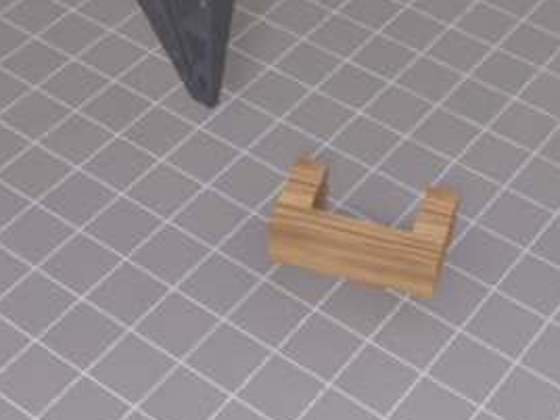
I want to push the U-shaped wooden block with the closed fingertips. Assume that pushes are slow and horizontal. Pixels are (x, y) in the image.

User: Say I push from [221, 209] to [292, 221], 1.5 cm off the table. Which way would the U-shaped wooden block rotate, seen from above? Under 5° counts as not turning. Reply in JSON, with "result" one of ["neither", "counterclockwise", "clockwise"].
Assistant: {"result": "neither"}
